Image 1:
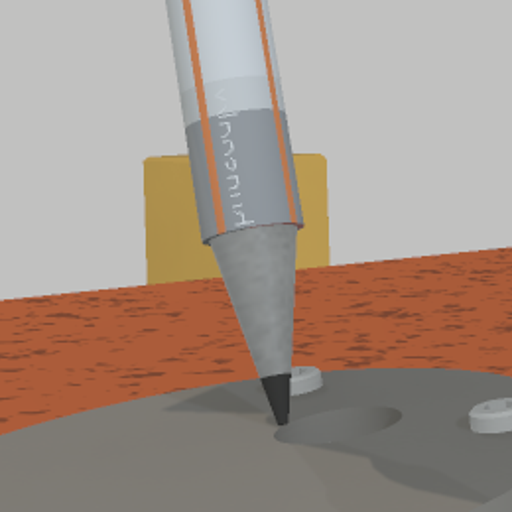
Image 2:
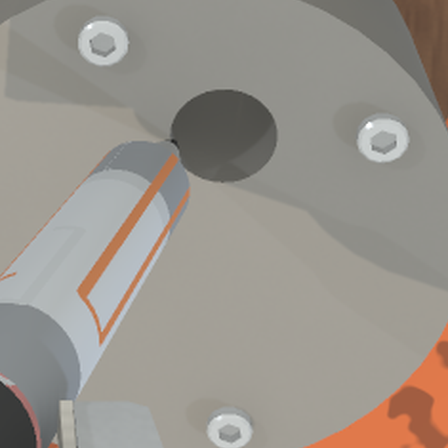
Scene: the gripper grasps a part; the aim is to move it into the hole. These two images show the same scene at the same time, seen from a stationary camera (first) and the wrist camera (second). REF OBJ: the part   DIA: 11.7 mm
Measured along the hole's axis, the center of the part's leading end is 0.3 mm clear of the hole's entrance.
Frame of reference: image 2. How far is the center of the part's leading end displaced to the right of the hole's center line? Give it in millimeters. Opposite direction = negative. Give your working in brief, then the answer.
Leading end at [173, 143], hole at [223, 136]
Gap along the axis ≈ 0.3 mm
Pushed straight in, it lands at [173, 142]
Its miss has a component of 50.5 px left
Scale that way ≈ 7.5 px/mm
Offset = 50.5 / 7.5 = 6.7 mm
So: -6.7

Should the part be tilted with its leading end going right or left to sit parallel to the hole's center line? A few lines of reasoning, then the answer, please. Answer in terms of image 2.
Leading end at [173, 143]
50 mm back along its center line: [86, 265]
If it were straight, that would be at [176, 376]
The difference has a component of 83.3 px left
At about 9.82 px/mm, that's 83.3 / 9.82 = 8.5 mm
Its rear end leans asin(8.5 / 50) = 10° that way, so its leading end points right
So: left

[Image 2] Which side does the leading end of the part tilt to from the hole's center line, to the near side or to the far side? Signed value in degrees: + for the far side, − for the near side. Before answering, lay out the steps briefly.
Leading end at [173, 143]
50 mm back along its center line: [86, 265]
If it were straight, that would be at [176, 376]
The difference has a component of 100.1 px to the near side
At about 8.12 px/mm, that's 100.1 / 8.12 = 12.3 mm
Its rear end leans asin(12.3 / 50) = 14° that way, so its leading end points to the far side
So: +14
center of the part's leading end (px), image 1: [283, 424]
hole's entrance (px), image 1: [338, 424]
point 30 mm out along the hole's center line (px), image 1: [296, 156]
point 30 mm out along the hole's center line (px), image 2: [233, 260]
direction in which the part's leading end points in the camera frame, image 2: [0.32, -0.18, 0.93]
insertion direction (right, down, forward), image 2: [0.13, -0.41, 0.90]
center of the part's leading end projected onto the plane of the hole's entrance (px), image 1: [283, 427]

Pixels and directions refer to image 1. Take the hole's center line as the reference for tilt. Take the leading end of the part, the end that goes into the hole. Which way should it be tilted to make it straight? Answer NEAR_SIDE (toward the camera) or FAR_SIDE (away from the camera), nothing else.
FAR_SIDE

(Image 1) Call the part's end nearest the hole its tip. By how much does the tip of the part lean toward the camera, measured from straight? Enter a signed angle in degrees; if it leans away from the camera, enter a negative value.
17°
